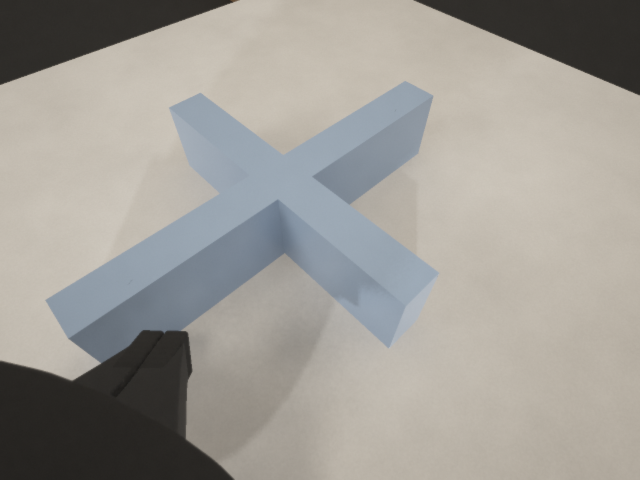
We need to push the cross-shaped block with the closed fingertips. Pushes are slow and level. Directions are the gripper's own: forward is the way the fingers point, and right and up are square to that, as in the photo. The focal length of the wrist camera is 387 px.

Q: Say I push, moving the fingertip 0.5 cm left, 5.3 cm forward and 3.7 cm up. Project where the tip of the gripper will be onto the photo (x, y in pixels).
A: [198, 177]

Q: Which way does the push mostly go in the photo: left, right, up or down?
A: up

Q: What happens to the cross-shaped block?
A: It slides, and turns clockwise by about 35° (seen from above).
